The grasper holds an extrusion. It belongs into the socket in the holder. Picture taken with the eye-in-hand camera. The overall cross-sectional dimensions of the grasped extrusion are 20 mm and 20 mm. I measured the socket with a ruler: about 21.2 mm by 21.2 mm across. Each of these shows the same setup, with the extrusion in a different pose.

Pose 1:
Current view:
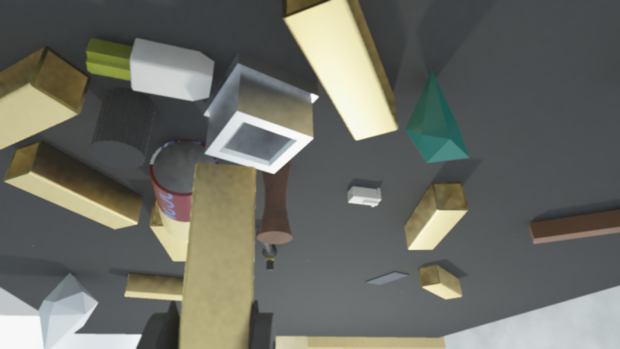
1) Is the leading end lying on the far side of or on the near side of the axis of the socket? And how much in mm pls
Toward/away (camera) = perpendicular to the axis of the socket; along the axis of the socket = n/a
Near side, 12.6 mm
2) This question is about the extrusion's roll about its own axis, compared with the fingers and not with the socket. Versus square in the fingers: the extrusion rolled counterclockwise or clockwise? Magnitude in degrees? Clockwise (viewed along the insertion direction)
Clockwise, 12°
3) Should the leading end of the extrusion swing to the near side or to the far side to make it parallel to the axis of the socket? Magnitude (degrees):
Far side, 2°
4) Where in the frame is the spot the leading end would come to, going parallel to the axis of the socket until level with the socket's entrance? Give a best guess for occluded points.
(230, 125)

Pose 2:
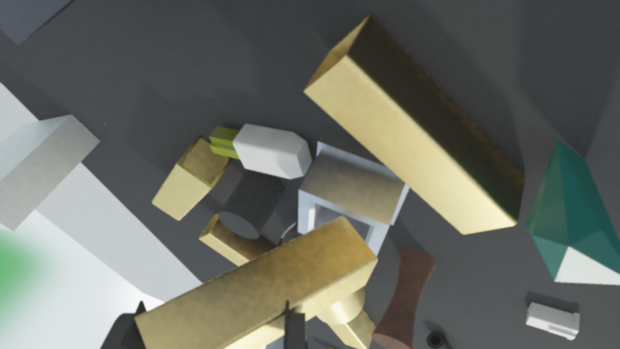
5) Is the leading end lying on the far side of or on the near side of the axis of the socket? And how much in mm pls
Near side, 4.3 mm
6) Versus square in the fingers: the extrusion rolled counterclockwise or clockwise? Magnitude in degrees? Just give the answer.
Clockwise, 13°
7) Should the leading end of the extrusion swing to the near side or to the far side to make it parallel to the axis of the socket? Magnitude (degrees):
Near side, 8°
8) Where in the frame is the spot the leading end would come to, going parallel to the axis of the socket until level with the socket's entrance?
(360, 233)

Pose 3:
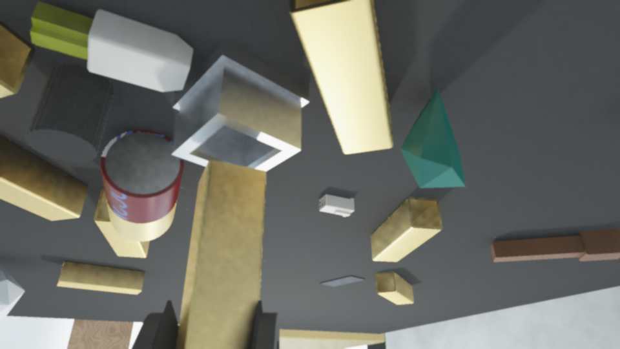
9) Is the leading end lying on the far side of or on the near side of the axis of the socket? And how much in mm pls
Far side, 2.9 mm
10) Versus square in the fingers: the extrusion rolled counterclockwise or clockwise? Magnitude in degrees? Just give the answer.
Clockwise, 24°
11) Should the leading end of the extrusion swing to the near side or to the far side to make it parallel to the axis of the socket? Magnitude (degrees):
0°
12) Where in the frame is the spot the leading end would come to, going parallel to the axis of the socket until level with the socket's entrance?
(233, 156)

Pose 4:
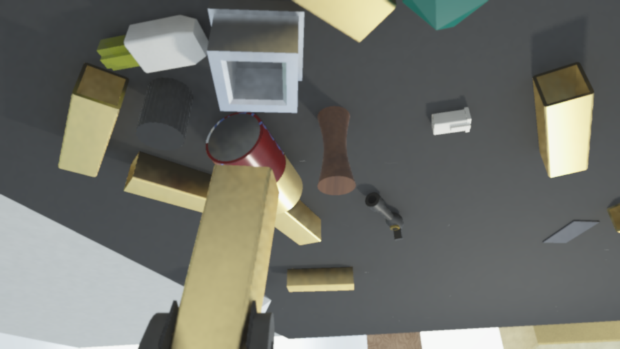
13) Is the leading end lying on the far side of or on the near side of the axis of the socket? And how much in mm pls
Far side, 4.8 mm
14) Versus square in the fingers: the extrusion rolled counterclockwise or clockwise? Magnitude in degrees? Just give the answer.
Counterclockwise, 5°
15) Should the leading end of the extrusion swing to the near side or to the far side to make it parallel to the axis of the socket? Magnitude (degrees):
Far side, 4°
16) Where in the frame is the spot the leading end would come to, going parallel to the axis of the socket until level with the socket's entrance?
(256, 92)

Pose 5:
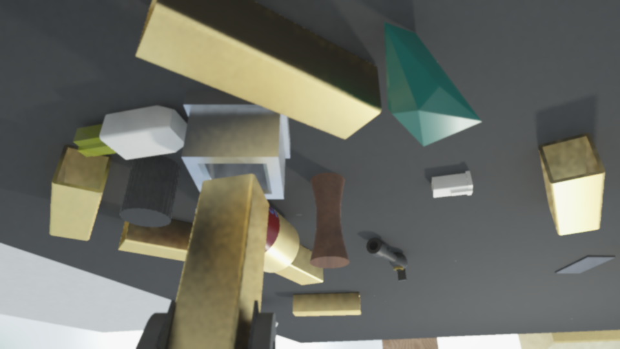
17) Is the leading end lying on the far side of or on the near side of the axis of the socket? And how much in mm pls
Far side, 2.2 mm
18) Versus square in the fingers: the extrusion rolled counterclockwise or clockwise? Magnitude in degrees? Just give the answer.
Counterclockwise, 12°
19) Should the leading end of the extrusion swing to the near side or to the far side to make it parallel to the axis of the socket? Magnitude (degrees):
Near side, 12°
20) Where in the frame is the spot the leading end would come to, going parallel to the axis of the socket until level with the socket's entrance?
(238, 182)

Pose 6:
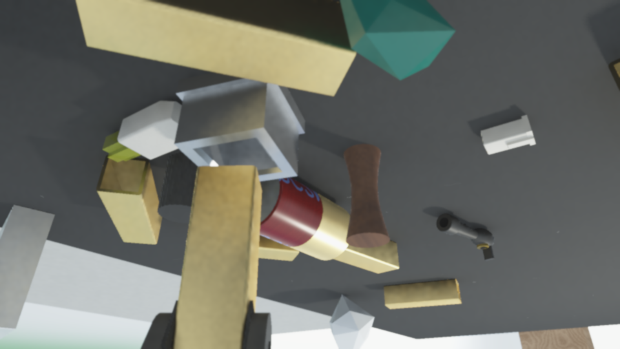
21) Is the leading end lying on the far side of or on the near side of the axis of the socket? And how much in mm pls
Far side, 1.3 mm
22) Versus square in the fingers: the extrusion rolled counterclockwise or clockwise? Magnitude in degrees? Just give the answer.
0°
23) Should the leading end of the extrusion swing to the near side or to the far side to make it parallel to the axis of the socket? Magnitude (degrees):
Near side, 1°
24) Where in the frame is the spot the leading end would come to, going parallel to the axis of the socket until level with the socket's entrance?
(233, 162)

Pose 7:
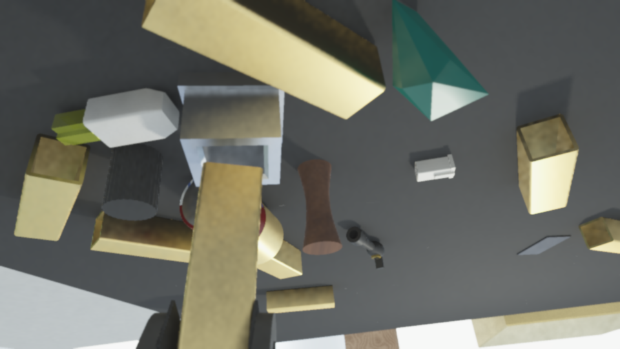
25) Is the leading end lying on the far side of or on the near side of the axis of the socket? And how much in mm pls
Near side, 2.3 mm
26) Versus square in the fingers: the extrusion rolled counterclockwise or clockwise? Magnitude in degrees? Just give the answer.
Clockwise, 13°
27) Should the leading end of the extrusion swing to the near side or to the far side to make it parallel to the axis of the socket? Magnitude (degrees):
Far side, 2°
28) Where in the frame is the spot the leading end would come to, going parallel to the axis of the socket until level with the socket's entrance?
(232, 160)

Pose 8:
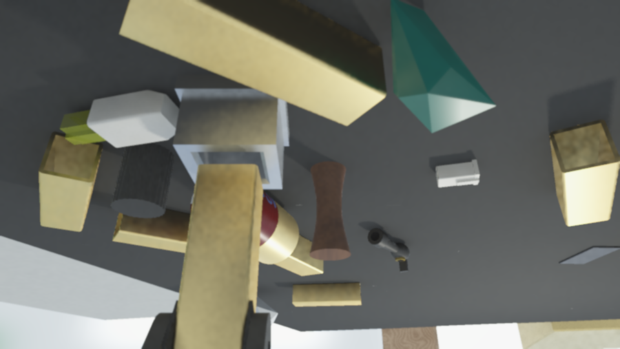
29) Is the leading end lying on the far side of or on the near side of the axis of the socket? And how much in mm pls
0.0 mm
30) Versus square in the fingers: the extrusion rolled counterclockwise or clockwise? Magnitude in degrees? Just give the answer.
0°
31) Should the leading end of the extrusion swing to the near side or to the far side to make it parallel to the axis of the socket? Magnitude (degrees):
0°
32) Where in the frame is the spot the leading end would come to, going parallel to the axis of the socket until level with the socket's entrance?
(233, 169)
